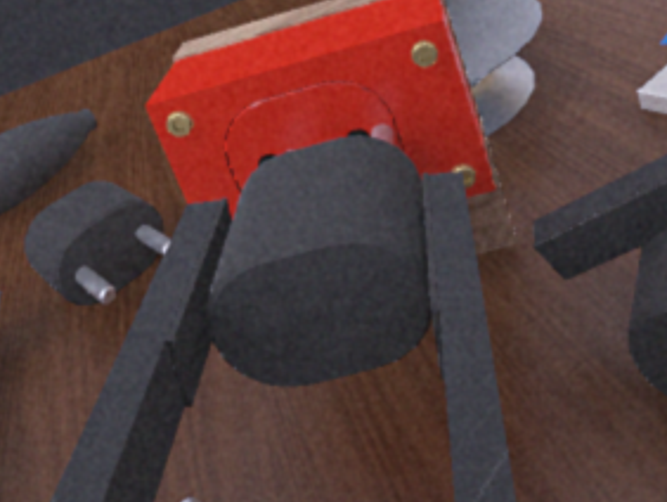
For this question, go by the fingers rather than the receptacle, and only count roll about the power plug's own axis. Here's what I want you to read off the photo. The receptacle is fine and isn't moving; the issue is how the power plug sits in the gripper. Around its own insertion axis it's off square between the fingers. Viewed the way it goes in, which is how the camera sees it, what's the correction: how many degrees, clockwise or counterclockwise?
8.5 degrees clockwise
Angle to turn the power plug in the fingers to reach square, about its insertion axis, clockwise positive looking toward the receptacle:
+8.5°
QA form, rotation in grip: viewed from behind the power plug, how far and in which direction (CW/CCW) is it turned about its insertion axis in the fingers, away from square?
8.5° CCW
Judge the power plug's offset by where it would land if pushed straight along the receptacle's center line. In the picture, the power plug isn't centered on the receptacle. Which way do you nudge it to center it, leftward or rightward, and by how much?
Leftward, 4.5 mm
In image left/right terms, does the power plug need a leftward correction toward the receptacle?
Yes
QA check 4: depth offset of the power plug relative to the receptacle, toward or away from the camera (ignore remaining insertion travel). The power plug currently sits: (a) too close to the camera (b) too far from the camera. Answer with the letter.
a
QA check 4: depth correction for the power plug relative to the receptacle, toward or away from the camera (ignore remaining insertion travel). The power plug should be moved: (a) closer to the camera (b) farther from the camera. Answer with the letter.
b
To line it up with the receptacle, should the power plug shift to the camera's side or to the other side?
the other side
